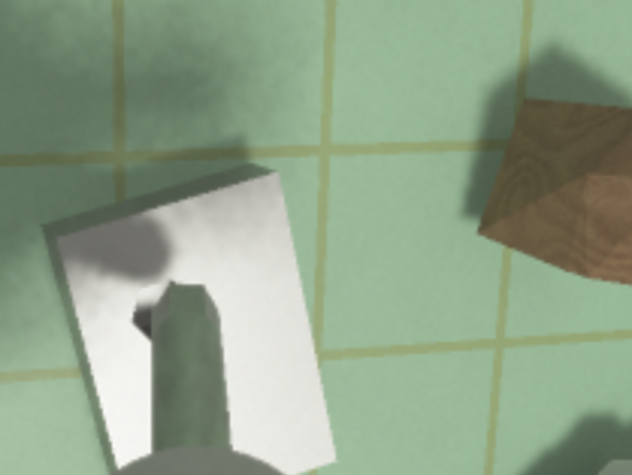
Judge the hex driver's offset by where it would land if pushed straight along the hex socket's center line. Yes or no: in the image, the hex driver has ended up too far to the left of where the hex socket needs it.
Yes

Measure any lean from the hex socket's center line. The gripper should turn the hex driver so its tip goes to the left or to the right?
So the tip goes to the left.

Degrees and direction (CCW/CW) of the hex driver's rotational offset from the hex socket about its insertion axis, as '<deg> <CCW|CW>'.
13 CW

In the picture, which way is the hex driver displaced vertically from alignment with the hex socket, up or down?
Up

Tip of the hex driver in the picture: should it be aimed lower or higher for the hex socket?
lower
